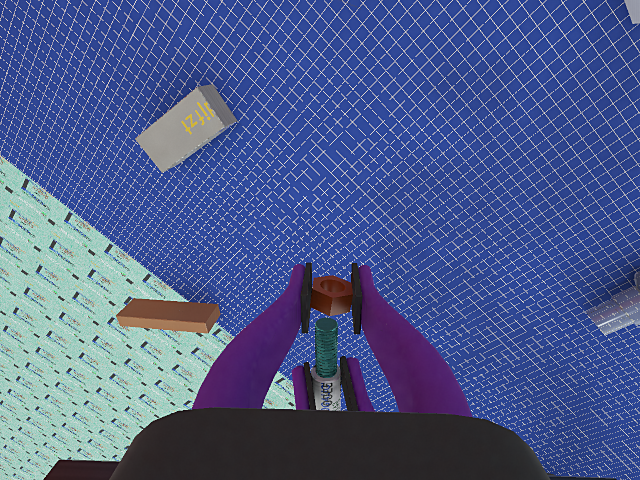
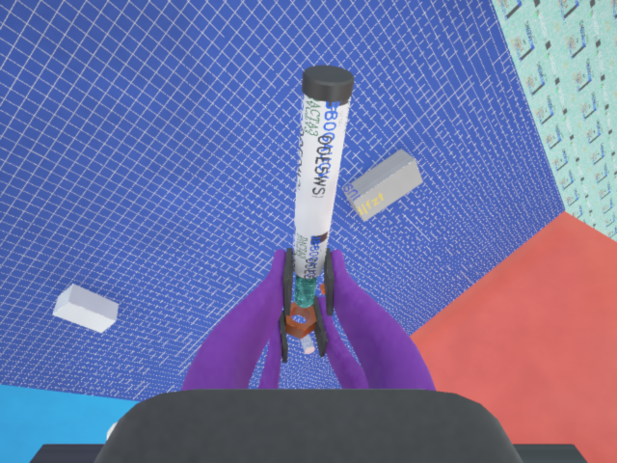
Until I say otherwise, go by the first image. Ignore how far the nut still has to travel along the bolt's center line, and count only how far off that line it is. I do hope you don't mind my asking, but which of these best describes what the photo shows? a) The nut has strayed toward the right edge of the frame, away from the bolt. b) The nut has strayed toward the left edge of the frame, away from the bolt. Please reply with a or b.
a
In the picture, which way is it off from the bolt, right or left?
right
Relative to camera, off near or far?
Near
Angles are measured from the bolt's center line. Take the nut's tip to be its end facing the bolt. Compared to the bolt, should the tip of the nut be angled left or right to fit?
Right.
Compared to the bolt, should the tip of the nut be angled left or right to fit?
Right.
